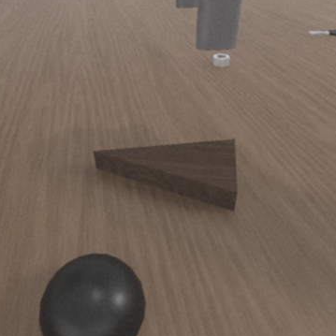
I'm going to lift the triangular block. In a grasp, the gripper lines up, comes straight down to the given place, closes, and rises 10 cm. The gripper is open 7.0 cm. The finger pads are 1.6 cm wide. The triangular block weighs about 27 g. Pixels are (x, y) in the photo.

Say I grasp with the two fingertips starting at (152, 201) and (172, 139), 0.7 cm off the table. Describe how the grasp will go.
It's held firmly, and lifts cleanly.
